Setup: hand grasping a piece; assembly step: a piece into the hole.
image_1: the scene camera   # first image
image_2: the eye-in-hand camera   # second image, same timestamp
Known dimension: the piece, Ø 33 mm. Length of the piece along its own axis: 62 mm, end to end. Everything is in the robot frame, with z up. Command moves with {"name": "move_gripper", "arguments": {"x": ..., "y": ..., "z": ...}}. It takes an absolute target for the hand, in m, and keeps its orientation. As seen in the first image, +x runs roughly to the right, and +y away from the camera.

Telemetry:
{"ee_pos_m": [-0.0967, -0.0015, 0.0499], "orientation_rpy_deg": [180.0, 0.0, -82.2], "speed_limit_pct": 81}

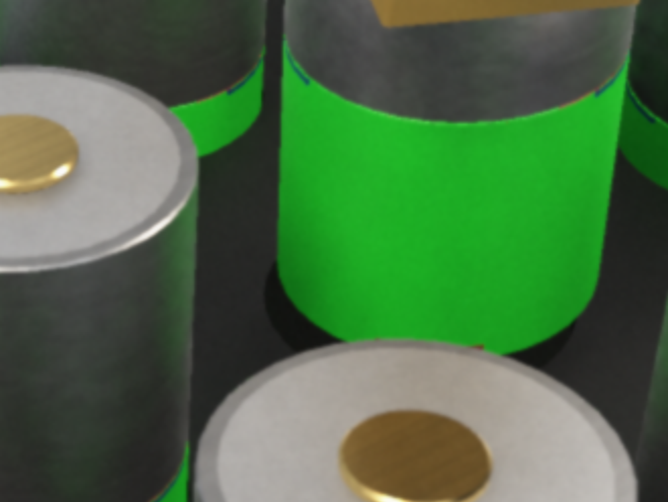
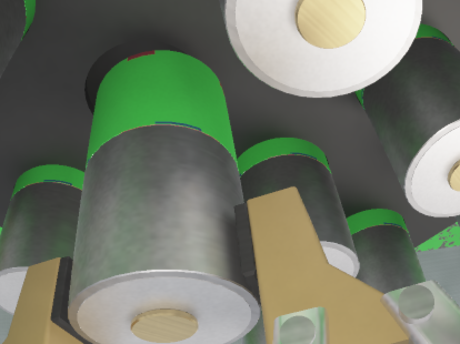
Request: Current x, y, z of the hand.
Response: [-0.0967, -0.0015, 0.0499]
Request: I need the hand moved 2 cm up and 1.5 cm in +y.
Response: {"name": "move_gripper", "arguments": {"x": -0.0967, "y": 0.0135, "z": 0.0699}}
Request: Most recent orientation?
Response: [180.0, 0.0, -82.2]
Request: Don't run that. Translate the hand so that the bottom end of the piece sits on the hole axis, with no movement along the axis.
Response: {"name": "move_gripper", "arguments": {"x": -0.0973, "y": 0.0032, "z": 0.0499}}
